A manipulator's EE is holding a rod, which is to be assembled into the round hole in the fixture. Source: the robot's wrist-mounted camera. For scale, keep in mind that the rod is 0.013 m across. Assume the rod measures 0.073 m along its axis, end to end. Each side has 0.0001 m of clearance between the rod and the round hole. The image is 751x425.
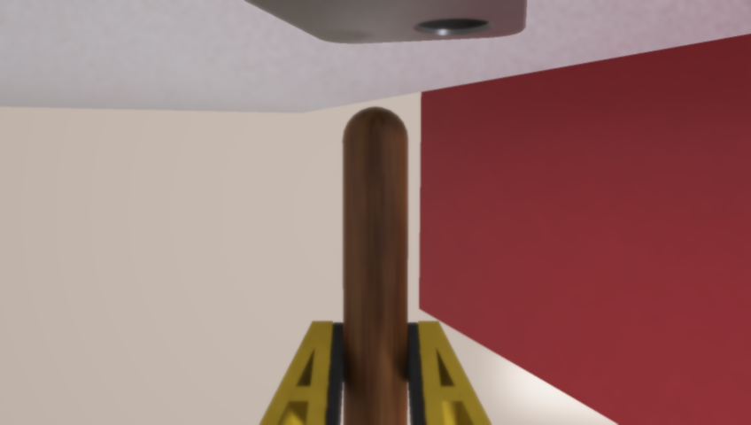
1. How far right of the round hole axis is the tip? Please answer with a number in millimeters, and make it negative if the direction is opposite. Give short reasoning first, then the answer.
Tip at (375, 107), round hole at (453, 27)
Gap along the axis ≈ 14.6 mm
Pushed straight in, it lands at (375, 30)
Its miss has a component of 77.7 px left
Scale that way ≈ 5.27 px/mm
Offset = 77.7 / 5.27 = 14.7 mm
So: -14.7
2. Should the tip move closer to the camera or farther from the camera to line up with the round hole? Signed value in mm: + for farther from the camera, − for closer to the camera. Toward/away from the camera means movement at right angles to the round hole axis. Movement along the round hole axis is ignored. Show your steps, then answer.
Tip at (375, 107), round hole at (453, 27)
Gap along the axis ≈ 14.6 mm
Pushed straight in, it lands at (375, 30)
Its miss has a component of 2.4 px farther from the camera
Scale that way ≈ 1.06 px/mm
Offset = 2.4 / 1.06 = 2.3 mm
So: -2.3
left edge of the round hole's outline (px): (417, 27)
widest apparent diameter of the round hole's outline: 71 px
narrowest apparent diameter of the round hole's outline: 14 px
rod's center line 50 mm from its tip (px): (375, 358)
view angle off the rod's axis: 82°
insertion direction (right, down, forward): [0.00, -0.99, -0.12]
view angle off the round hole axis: 79°
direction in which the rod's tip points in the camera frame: [0.00, -1.00, -0.05]
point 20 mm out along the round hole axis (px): (451, 135)
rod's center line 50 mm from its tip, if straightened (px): (375, 352)
